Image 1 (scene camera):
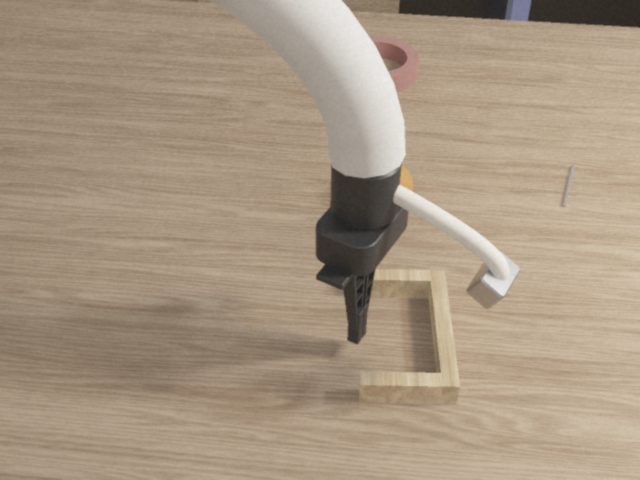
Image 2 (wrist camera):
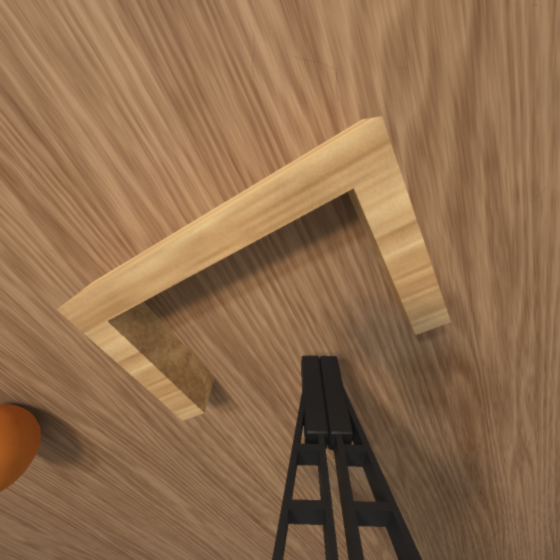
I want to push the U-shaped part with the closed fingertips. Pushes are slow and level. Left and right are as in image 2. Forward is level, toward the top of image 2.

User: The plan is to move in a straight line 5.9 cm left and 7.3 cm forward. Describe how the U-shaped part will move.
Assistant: It slides along with almost no turn.

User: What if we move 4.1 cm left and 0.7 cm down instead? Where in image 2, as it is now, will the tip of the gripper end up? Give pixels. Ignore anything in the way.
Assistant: (238, 351)
